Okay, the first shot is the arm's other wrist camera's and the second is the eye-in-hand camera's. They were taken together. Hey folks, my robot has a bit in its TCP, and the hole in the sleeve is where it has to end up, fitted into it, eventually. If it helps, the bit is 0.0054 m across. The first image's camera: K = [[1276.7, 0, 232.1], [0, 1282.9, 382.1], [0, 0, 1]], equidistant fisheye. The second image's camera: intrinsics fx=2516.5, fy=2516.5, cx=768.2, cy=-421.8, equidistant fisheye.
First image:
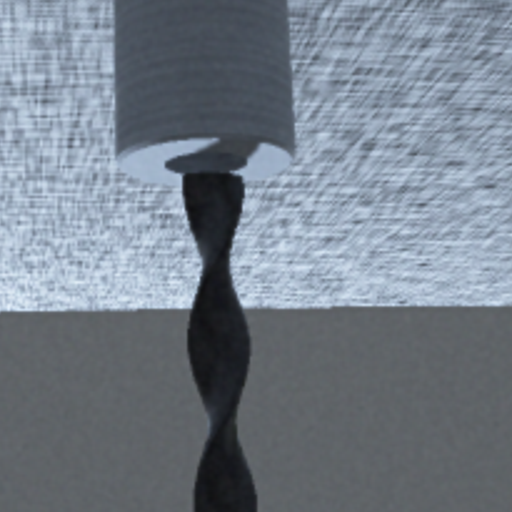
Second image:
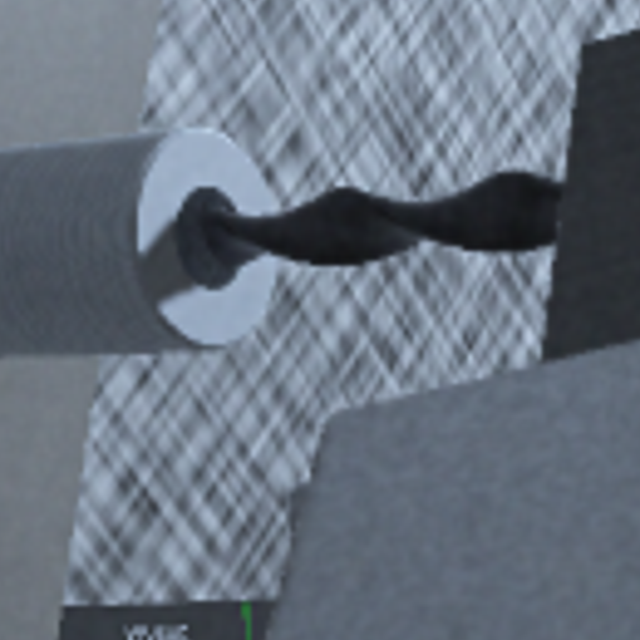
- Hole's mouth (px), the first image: x=206, y=164
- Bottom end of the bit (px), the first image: x=212, y=176
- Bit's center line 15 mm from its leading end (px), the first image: x=219, y=350
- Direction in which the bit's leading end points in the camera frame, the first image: [-0.04, -0.99, 0.11]
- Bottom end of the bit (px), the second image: x=216, y=236
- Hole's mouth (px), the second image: x=210, y=238
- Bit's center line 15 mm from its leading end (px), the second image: x=390, y=222
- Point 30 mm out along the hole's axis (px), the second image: x=574, y=206
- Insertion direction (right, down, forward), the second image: [-0.87, 0.21, 0.44]
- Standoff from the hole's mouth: 0.1 cm
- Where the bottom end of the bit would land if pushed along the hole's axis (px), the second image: x=203, y=237
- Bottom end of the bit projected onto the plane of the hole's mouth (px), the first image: x=212, y=162

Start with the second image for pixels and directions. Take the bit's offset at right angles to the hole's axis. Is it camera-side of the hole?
Yes.

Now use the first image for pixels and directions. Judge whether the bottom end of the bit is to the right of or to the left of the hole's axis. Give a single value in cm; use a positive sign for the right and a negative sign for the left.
0.1

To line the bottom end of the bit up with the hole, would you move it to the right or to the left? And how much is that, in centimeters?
0.1 cm left
